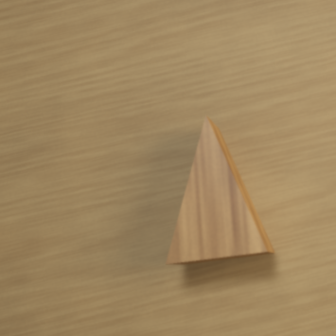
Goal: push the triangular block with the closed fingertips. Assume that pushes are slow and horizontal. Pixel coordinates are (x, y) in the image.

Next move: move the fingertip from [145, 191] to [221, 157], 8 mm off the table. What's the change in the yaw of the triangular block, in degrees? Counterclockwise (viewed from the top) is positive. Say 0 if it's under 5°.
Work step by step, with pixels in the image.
In the image, it goes mostly right.
The center of mass is at [219, 211].
The push's line passes above the center of mass.
Pushing right, above the center of mass, turns it clockwise.
Answer: -35
